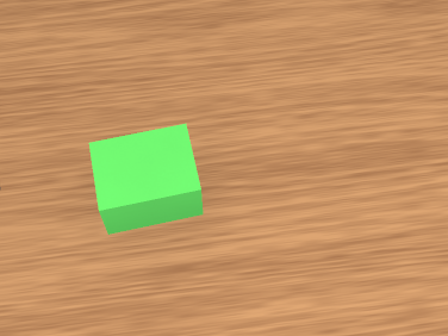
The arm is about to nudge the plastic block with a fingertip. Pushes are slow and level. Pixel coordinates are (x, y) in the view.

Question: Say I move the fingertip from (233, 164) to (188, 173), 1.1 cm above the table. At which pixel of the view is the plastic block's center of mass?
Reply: (147, 179)

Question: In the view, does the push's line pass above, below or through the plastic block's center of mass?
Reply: Through it

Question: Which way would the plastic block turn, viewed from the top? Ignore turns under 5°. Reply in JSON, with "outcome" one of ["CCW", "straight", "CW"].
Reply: {"outcome": "straight"}
